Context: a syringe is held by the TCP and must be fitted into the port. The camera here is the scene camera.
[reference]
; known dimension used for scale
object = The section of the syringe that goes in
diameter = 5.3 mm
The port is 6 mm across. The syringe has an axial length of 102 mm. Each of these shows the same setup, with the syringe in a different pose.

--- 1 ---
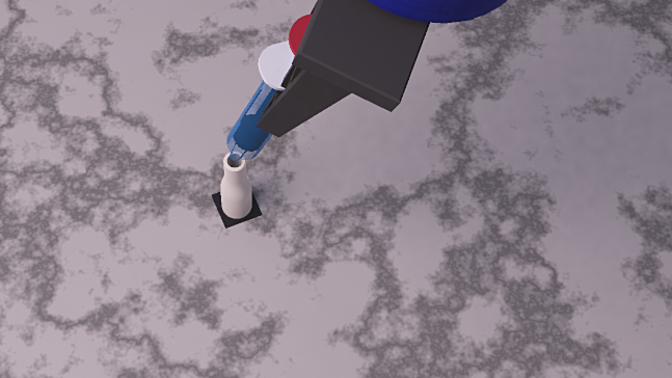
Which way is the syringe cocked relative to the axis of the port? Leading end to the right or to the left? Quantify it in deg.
14° left
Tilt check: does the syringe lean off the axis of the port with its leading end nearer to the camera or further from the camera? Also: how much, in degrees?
7° further
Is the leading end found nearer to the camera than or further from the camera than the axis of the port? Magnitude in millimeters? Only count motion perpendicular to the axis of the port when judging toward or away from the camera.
2 mm nearer
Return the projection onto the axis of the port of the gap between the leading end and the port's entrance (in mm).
9

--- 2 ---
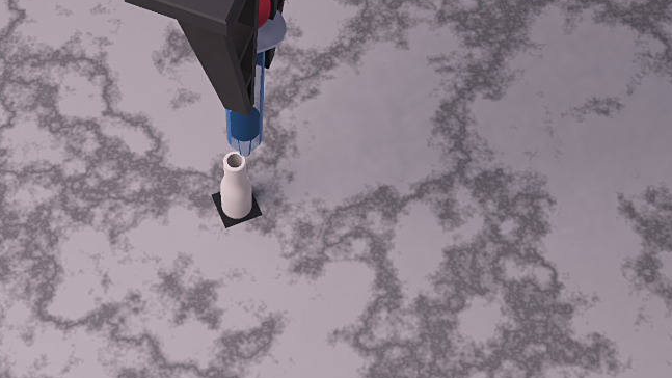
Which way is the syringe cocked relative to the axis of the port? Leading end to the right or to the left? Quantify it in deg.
0°
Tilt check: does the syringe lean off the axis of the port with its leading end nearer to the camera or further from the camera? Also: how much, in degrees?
2° further
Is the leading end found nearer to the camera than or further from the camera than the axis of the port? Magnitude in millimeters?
0 mm
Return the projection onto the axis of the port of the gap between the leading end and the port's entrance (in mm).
6

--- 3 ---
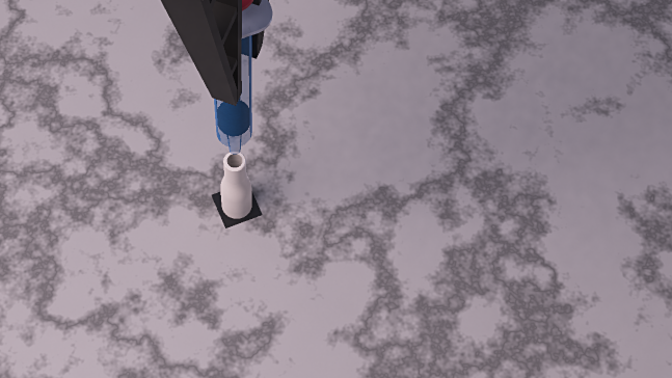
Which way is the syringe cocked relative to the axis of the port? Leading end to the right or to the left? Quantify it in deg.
0°
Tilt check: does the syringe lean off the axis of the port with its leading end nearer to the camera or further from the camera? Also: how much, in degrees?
0°
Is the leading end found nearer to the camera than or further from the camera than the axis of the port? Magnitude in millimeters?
0 mm
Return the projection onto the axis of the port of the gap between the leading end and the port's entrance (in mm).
9

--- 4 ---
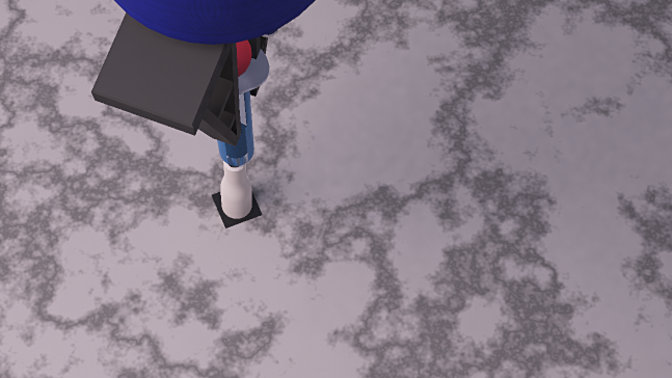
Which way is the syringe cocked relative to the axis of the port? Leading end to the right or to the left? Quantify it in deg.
2° right
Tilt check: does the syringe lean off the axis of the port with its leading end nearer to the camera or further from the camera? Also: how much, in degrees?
8° further
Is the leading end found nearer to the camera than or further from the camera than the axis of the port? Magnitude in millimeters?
1 mm nearer
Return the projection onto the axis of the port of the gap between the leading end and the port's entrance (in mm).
0

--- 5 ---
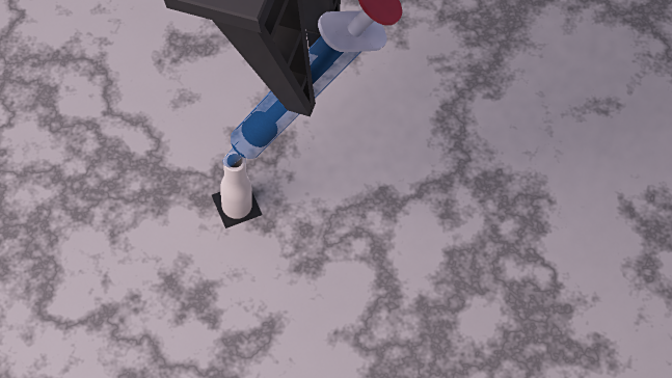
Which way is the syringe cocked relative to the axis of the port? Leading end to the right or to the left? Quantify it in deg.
29° left
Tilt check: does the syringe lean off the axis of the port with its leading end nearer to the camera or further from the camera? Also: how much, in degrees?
6° nearer
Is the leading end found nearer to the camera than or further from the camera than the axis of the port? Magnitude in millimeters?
1 mm nearer
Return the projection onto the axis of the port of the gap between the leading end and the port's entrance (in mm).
2
